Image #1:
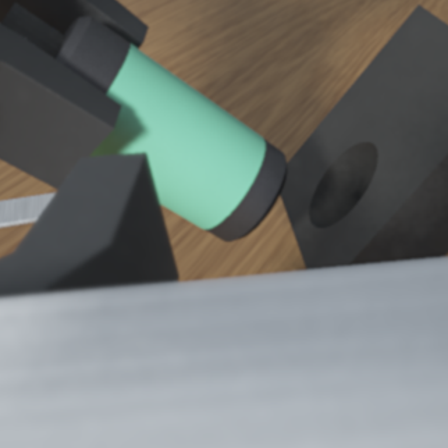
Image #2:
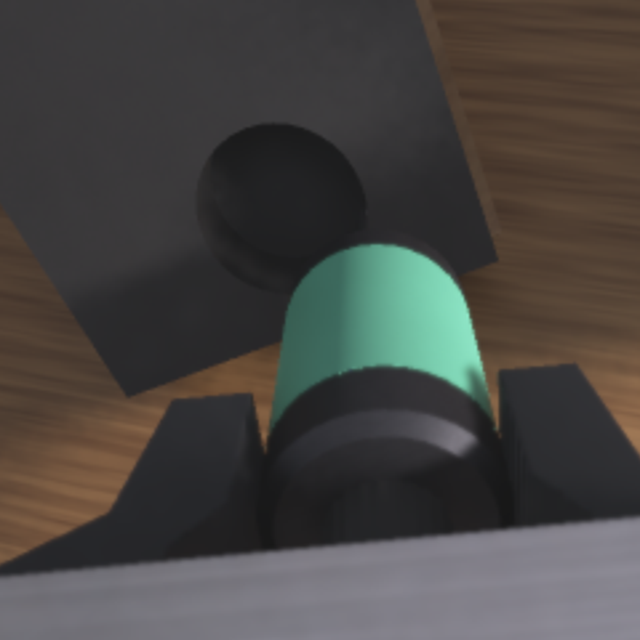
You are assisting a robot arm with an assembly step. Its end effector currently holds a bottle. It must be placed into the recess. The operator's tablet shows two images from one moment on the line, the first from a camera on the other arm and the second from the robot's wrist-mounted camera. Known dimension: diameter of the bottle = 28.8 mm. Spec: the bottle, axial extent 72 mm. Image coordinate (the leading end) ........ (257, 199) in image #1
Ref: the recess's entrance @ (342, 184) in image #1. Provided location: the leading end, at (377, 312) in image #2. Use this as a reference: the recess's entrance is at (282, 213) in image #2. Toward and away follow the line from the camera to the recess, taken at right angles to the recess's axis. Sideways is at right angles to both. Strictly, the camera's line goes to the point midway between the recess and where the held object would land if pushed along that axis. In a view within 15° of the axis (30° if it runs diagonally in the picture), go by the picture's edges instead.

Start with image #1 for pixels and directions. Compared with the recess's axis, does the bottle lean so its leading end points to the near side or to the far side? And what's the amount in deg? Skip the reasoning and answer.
0.0 deg

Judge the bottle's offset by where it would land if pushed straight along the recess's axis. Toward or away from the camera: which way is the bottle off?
Toward the camera

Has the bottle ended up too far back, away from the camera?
No

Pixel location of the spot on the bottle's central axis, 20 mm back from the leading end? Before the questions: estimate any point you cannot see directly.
(195, 159)

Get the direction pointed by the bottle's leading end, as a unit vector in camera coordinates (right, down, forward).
[0.72, 0.48, 0.51]

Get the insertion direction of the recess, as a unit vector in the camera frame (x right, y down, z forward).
[0.72, 0.48, 0.51]

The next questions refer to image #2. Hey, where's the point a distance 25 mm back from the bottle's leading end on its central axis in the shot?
(380, 383)

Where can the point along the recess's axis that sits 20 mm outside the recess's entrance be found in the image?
(274, 252)

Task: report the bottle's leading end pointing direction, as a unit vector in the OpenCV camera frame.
[-0.07, -0.60, 0.80]

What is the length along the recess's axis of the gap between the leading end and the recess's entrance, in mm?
22 mm

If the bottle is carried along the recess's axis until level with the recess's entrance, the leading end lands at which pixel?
(375, 264)

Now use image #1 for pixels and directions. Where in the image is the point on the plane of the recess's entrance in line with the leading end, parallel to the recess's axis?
(319, 239)
